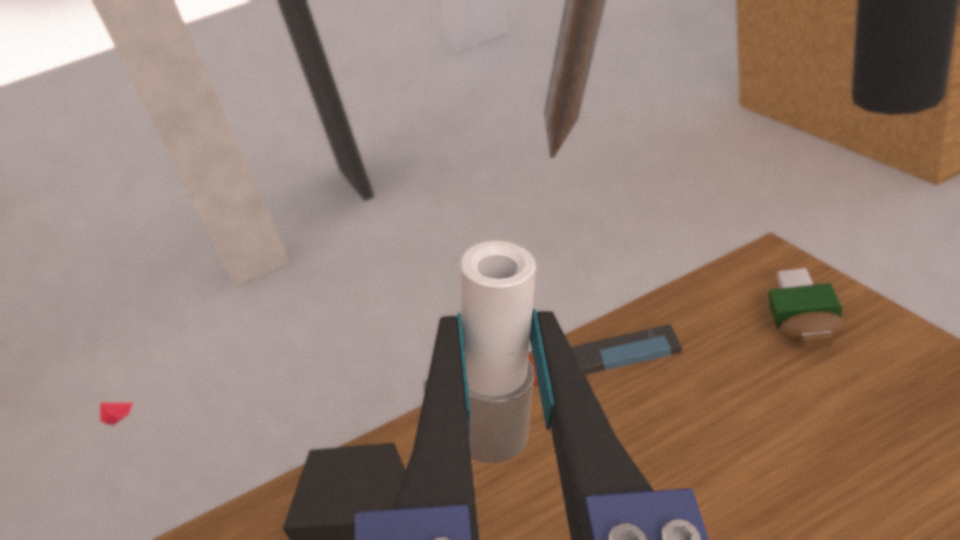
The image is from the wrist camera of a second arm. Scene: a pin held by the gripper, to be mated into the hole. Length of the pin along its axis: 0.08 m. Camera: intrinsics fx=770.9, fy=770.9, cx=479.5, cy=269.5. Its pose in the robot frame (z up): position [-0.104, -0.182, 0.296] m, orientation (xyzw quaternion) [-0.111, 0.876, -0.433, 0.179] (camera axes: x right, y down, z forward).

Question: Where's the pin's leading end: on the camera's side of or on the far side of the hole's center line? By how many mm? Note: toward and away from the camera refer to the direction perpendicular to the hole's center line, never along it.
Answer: camera's side, 6 mm

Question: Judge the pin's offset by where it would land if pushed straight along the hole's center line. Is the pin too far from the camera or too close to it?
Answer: Too close to the camera, by 6 mm.

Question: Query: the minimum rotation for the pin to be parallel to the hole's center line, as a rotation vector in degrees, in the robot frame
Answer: [6, 7, 2]

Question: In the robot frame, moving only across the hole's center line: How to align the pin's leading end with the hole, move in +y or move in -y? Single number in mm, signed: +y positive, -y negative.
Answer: -3

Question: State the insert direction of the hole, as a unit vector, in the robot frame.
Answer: [0.24, 0.04, -0.97]

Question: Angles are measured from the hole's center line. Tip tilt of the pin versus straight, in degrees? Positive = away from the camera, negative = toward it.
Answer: +8.4°

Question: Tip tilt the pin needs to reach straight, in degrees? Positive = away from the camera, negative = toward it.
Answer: -8.4°

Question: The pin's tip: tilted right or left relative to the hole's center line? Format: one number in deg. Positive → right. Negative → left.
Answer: -5.3

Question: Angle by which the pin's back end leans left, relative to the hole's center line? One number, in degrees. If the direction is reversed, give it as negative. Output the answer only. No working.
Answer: -5.3
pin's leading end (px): (552, 156)
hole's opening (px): (497, 261)
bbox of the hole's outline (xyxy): [477, 249, 518, 274]
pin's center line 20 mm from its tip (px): (576, 43)
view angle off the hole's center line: 52.9°
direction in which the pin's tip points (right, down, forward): [-0.10, 0.68, 0.72]
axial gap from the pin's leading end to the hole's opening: 26 mm
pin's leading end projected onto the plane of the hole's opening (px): (540, 284)
